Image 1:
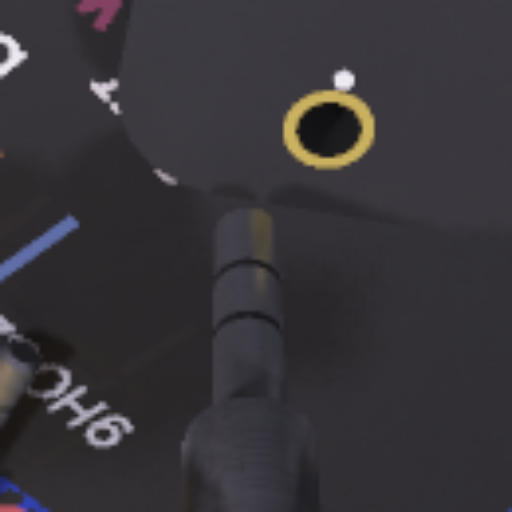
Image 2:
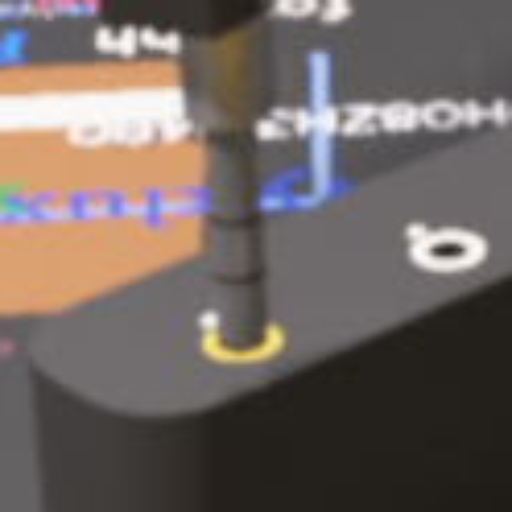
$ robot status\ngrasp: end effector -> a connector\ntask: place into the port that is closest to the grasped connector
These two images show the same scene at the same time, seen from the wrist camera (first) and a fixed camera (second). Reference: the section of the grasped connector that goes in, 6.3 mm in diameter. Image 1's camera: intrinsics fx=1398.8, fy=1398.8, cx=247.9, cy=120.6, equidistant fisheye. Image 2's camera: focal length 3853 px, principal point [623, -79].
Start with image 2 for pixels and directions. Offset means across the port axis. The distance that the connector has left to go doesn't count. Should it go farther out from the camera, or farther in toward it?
Farther out from the camera, 11.2 mm.
